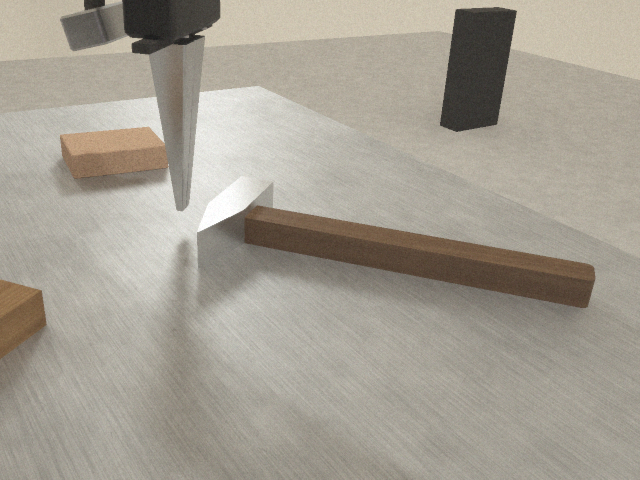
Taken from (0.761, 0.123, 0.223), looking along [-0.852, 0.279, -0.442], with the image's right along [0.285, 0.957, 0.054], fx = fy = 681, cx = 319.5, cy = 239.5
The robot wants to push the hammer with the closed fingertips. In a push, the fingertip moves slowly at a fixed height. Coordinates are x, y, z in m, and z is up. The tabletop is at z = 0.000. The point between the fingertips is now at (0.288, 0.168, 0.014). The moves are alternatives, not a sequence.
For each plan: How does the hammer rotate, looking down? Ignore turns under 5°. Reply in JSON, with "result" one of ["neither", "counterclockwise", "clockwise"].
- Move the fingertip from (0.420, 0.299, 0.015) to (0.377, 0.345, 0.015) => {"result": "counterclockwise"}
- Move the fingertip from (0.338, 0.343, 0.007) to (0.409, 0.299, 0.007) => {"result": "clockwise"}
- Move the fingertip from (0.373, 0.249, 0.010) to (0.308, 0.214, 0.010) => {"result": "counterclockwise"}
